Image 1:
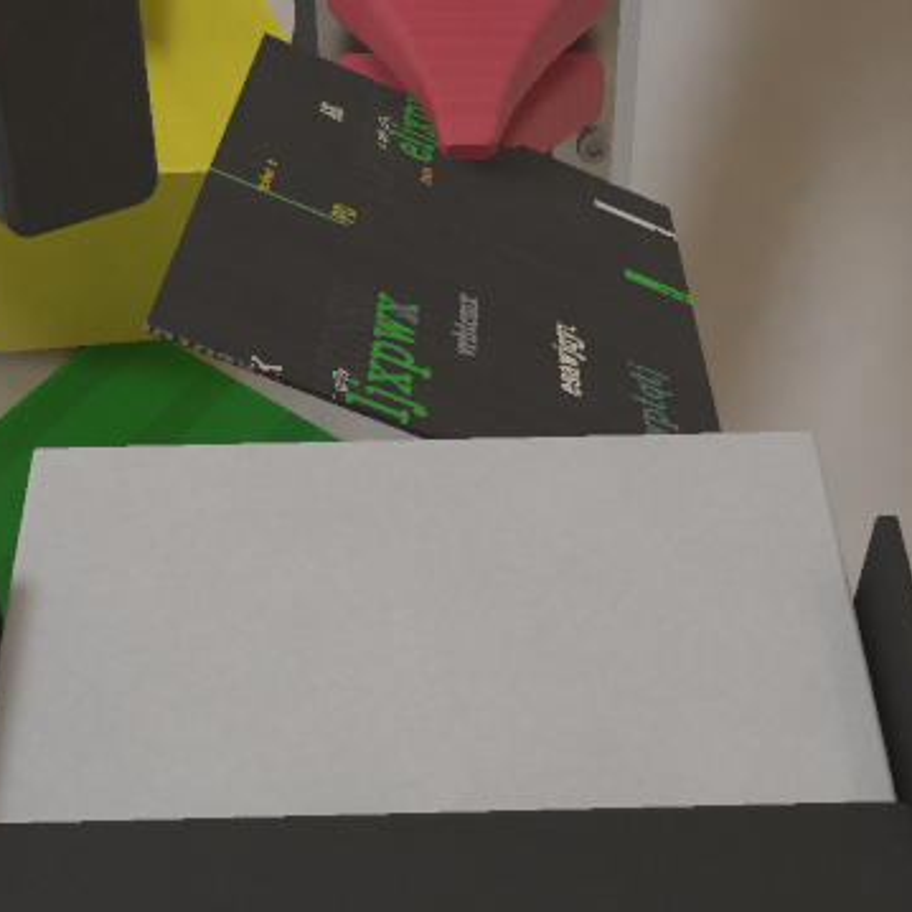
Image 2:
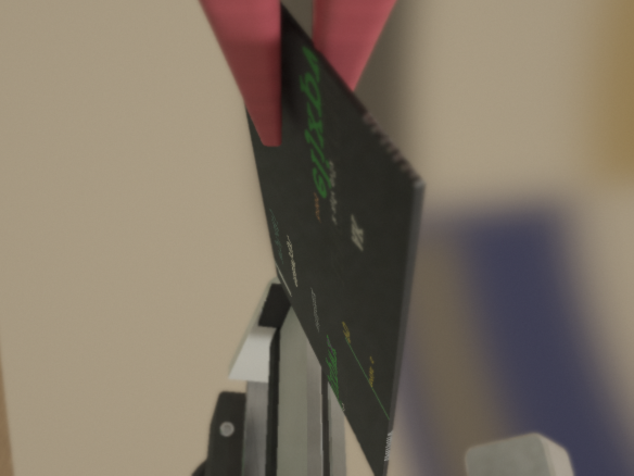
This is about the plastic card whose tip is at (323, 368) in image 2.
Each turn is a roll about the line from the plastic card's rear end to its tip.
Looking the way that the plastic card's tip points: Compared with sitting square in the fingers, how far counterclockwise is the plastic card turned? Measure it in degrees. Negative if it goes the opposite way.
+23.1
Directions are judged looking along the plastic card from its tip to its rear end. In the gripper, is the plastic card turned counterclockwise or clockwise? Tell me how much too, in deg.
23.1° clockwise
